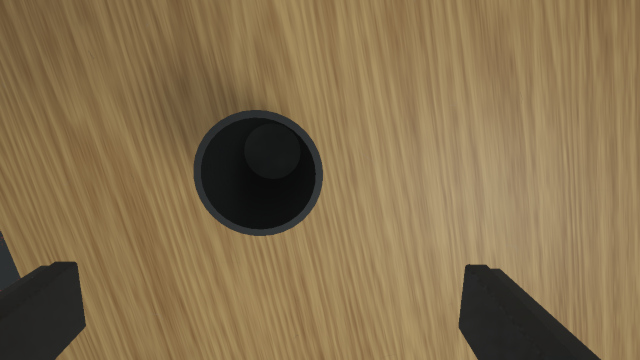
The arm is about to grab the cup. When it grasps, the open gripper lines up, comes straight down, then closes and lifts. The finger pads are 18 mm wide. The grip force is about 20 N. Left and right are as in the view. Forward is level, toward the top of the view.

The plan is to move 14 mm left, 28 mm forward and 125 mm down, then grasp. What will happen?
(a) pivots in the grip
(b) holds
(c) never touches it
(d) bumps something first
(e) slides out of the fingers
b
